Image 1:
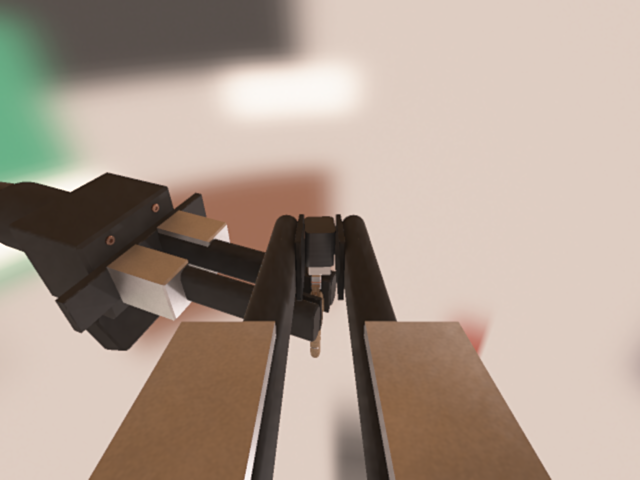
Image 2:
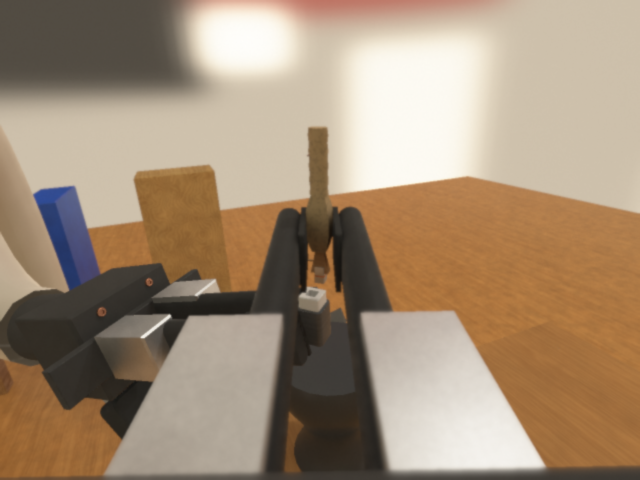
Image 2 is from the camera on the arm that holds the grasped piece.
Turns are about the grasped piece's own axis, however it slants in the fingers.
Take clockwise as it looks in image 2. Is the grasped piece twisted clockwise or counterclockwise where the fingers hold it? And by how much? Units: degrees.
clockwise, 18°
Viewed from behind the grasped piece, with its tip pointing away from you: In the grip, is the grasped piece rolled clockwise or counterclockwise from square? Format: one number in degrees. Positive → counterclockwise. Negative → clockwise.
-18
